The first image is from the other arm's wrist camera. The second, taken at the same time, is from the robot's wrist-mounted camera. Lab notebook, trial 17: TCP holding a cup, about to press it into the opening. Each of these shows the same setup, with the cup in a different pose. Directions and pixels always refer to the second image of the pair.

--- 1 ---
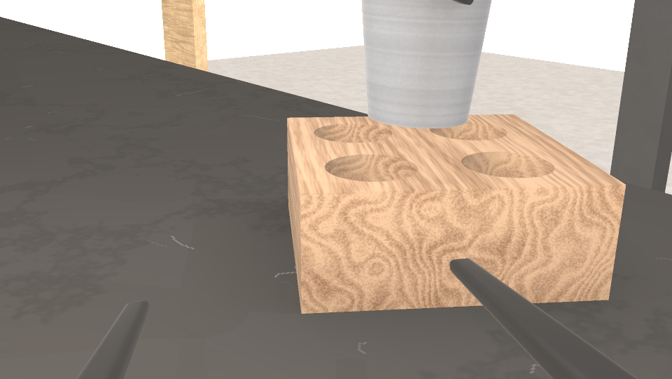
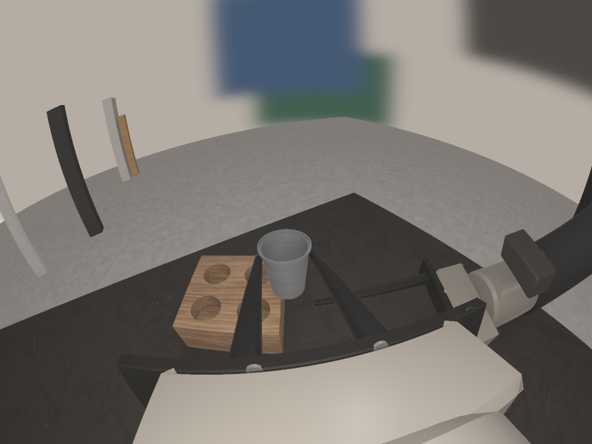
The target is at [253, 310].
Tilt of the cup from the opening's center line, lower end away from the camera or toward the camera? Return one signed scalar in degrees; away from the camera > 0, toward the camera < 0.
-1.4
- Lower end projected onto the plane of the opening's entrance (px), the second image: [289, 304]
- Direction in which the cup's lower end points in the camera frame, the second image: [0.04, 0.85, 0.53]

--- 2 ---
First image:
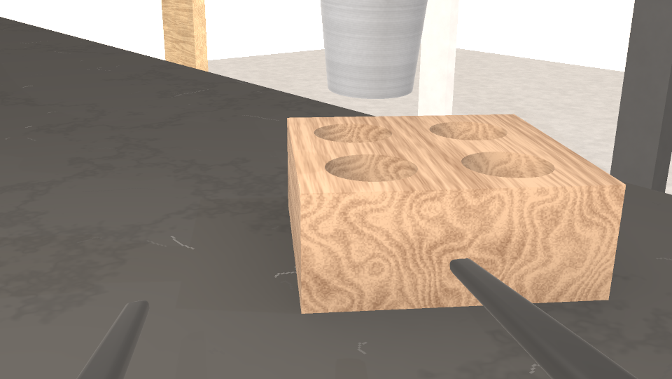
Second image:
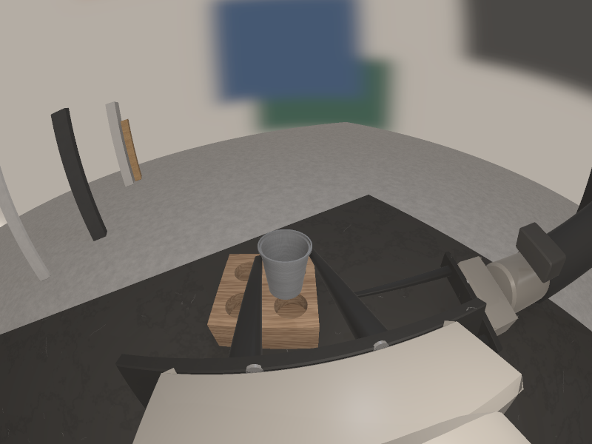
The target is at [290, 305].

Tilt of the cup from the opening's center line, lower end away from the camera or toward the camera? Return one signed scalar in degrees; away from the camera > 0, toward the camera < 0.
+0.1

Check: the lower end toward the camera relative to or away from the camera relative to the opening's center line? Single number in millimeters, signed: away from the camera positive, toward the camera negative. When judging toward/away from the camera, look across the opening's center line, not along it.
-0.2
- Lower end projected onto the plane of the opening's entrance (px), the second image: [287, 305]
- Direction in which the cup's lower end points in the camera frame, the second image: [-0.02, 0.85, 0.53]
